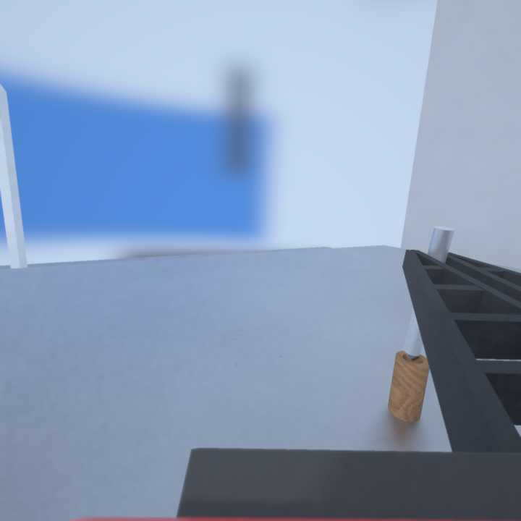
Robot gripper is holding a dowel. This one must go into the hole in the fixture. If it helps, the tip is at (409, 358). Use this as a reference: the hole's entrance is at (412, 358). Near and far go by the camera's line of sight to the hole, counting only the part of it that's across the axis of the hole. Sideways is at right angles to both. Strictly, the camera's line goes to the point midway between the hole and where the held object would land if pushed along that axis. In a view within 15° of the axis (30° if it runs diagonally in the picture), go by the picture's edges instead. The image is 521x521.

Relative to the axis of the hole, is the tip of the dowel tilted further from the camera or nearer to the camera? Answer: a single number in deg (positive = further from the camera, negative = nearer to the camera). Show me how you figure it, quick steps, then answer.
Tip at (409, 358)
30 mm back along its center line: (429, 284)
If it were straight, that would be at (422, 280)
The difference has a component of 2.3 px nearer to the camera
At about 0.64 px/mm, that's 2.3 / 0.64 = 3.6 mm
Its tail end leans asin(3.6 / 30) = 7° that way, so its tip points further from the camera
Answer: 7

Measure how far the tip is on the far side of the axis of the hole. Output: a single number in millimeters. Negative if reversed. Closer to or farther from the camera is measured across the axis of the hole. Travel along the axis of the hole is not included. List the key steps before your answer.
Tip at (409, 358), hole at (412, 358)
Gap along the axis ≈ 0.2 mm
Pushed straight in, it lands at (409, 359)
Its miss has a component of 1.4 px nearer to the camera
Scale that way ≈ 1.2 px/mm
Offset = 1.4 / 1.2 = 1.2 mm
Answer: -1.2

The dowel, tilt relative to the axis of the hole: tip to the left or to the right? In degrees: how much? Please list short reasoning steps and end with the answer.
Tip at (409, 358)
30 mm back along its center line: (429, 284)
If it were straight, that would be at (422, 280)
The difference has a component of 6.9 px to the right
At about 3.37 px/mm, that's 6.9 / 3.37 = 2.0 mm
Its tail end leans asin(2.0 / 30) = 4° that way, so its tip points to the left
Answer: 4° left

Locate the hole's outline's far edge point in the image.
(413, 354)

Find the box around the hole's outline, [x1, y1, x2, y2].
[402, 353, 423, 363]

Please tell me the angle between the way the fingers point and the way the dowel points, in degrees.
90
